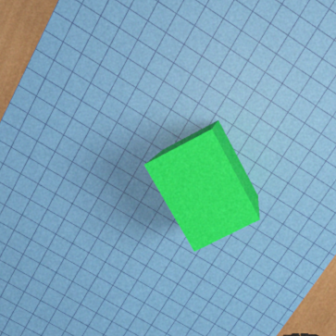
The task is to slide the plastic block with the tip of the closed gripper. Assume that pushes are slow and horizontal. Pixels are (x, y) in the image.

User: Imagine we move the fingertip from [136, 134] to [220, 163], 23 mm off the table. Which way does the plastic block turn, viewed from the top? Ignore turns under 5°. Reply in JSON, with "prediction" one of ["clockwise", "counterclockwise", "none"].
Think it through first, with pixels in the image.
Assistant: In the image, it goes mostly right.
The center of mass is at [207, 181].
The push's line passes above the center of mass.
Pushing right, above the center of mass, turns it clockwise.
Answer: {"prediction": "clockwise"}
